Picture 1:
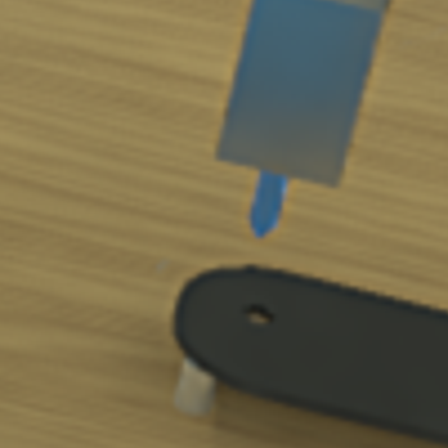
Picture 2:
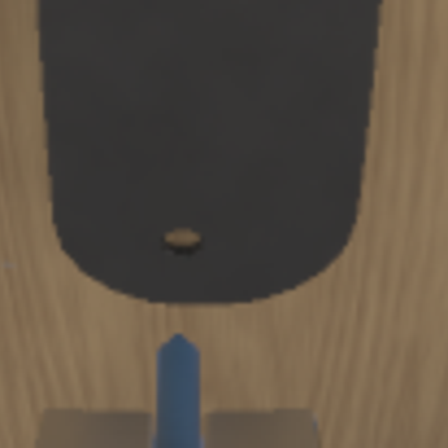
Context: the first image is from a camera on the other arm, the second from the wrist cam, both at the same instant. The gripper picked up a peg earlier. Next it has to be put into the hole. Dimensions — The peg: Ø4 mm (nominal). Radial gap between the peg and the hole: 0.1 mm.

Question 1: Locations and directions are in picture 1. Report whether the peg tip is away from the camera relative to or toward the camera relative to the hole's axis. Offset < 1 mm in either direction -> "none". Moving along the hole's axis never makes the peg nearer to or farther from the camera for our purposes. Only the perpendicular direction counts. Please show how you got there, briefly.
Picture 1: leading end at (259, 236), hole at (259, 313)
Picture 2: leading end at (178, 335), hole at (182, 243)
Let g be the gap along the axis, d the offset away from picture 1's camera, and s the offset to the right in picture 1
s ≈ -2.6 mm
In picture 1 it looks 10.1 mm out along the axis: 0.86 g + 0.51 d = 10.1
In picture 2 it looks -0.5 mm across the axis (right is positive): -1.0 d + 0.04 s = -0.5
Solving: g = 11.5 mm, d = 0.4 mm
Final answer: none
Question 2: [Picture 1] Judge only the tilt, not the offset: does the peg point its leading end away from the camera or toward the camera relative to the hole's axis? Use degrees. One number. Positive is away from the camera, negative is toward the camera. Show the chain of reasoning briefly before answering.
If it were straight, the peg would be seen about 61° from end-on
It's seen about 61° from end-on
Its tail end leans 61 - 61 = 0°
Final answer: 0
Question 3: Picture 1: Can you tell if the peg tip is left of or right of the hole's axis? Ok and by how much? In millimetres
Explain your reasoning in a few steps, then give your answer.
Leading end at (259, 236), hole at (259, 313)
Gap along the axis ≈ 11.5 mm
Pushed straight in, it lands at (241, 306)
Its miss has a component of 19.1 px left
Scale that way ≈ 7.32 px/mm
Offset = 19.1 / 7.32 = 2.6 mm
Final answer: Left, 2.6 mm
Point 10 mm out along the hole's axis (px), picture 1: (275, 251)
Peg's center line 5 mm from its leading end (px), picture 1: (267, 204)
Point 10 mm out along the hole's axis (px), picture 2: (183, 310)
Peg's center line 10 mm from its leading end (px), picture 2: (178, 411)
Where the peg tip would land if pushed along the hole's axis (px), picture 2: (178, 258)
